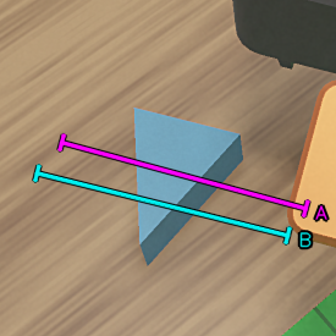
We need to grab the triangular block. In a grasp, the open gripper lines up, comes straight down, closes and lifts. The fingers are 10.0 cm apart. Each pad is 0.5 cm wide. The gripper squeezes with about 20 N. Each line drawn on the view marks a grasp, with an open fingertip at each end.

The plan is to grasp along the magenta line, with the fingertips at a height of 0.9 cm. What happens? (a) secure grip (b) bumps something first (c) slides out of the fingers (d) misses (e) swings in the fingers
a
